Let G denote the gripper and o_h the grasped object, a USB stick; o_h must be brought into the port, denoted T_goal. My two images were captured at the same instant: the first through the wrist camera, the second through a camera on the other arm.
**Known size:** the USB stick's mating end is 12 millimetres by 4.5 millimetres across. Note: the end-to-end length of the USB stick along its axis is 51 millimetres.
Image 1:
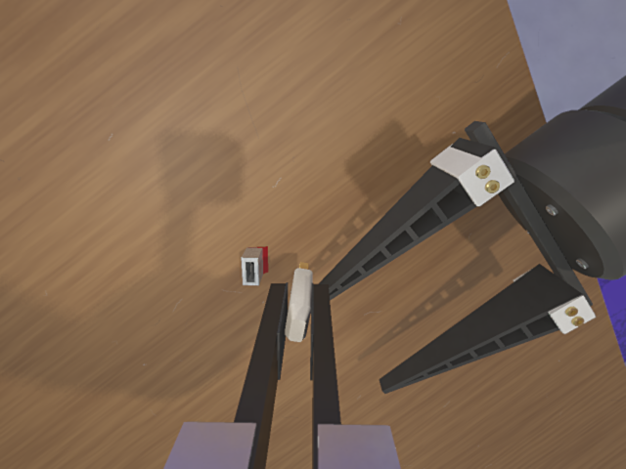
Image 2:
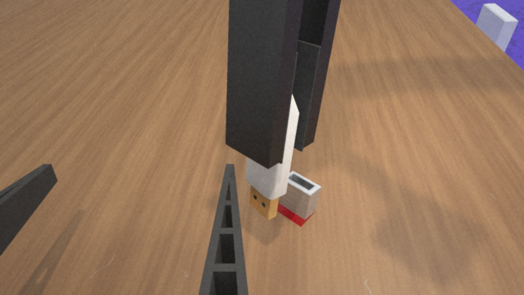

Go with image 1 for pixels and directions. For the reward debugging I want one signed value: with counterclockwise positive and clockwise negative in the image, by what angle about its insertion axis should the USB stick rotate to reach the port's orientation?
8.9°
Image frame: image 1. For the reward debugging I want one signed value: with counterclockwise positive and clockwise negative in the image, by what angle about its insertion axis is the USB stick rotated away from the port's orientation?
-8.9°
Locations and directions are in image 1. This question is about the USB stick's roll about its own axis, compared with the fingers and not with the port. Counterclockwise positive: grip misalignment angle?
-8.9°
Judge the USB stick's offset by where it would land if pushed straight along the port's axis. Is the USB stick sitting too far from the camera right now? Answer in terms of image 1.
No
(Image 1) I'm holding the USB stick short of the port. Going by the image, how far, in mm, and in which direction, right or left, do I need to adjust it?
27.5 mm, left
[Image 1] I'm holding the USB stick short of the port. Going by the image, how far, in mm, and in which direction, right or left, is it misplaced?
27.5 mm, right
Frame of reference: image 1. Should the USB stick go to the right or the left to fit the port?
It should go to the left.
